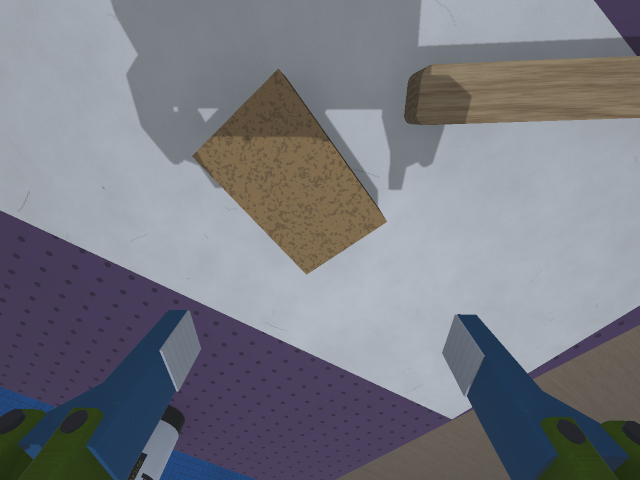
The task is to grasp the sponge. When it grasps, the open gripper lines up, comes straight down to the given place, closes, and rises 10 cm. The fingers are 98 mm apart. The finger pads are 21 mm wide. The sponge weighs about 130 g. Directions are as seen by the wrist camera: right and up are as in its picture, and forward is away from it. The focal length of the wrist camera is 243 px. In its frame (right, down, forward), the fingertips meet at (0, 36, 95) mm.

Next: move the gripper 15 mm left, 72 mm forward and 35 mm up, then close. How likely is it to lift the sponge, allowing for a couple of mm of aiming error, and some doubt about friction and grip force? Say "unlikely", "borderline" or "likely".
unlikely
